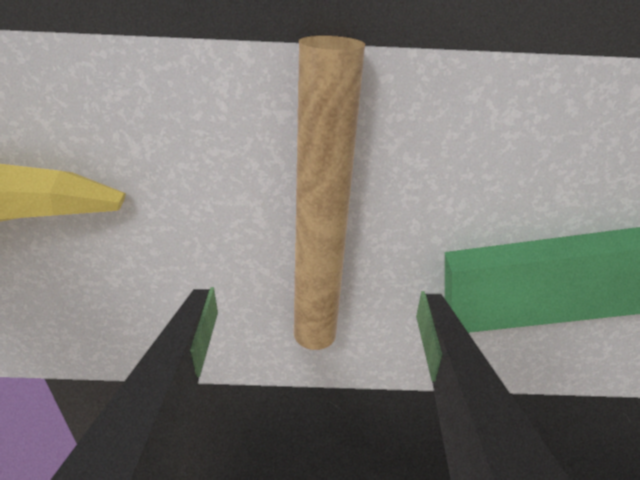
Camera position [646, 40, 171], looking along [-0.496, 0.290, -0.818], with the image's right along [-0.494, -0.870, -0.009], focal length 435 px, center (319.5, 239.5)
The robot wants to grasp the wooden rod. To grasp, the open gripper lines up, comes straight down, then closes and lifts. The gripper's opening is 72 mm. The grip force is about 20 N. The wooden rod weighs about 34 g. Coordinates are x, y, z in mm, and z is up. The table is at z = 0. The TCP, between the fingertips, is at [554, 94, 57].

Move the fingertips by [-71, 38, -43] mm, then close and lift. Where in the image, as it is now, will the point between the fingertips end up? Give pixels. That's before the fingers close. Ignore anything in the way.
[323, 356]

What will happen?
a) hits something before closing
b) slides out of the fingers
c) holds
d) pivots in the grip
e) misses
e

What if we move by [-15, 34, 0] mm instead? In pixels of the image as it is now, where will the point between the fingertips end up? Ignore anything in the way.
[262, 357]

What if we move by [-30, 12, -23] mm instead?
[329, 319]

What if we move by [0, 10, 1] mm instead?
[293, 312]

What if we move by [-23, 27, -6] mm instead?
[289, 350]

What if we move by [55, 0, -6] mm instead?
[227, 171]

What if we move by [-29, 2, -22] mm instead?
[347, 311]

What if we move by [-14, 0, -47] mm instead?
[333, 251]

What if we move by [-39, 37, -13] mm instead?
[288, 366]
